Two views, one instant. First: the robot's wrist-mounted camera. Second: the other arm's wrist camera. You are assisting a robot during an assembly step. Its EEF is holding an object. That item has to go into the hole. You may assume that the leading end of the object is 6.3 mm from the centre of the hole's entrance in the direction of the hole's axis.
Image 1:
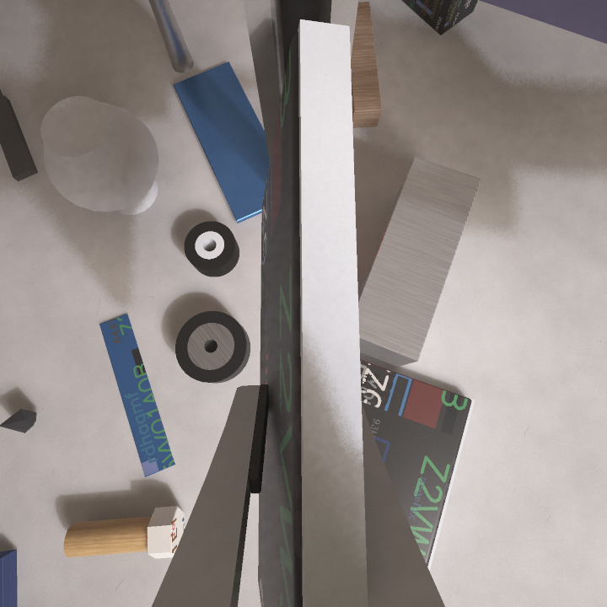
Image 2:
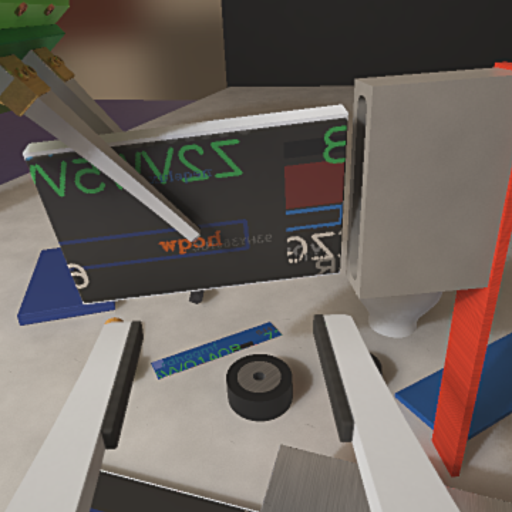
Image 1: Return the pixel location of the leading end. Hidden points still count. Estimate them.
(290, 152)
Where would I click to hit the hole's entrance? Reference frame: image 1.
(303, 126)
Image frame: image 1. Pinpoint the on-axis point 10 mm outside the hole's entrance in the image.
(304, 158)
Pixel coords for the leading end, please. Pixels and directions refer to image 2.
(340, 198)
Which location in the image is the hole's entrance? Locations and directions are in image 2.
(357, 194)
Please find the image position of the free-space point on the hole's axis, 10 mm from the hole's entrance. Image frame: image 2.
(335, 196)
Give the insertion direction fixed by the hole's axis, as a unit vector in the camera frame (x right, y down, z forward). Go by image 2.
[1.00, -0.09, 0.02]
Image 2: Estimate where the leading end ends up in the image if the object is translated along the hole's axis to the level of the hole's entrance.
(354, 197)
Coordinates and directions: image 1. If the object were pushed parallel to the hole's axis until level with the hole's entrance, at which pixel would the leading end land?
(290, 133)
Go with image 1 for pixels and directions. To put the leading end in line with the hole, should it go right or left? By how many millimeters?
3.7 mm right
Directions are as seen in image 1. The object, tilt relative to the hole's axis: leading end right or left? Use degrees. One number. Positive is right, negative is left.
1
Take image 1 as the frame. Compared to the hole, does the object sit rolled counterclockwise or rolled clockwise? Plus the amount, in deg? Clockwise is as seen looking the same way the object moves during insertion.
11° clockwise
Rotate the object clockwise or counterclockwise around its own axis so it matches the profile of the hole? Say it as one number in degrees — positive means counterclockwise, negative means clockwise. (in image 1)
11
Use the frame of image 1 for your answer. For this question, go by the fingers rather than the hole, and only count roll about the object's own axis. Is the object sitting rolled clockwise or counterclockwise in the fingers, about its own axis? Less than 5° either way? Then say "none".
clockwise
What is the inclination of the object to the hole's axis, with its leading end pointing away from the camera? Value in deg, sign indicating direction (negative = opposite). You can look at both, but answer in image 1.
-3
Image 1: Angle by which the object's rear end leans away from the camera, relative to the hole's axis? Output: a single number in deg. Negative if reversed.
3
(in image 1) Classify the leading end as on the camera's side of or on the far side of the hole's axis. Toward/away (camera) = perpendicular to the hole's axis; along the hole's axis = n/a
far side
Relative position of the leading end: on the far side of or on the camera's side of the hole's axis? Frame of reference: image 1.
far side
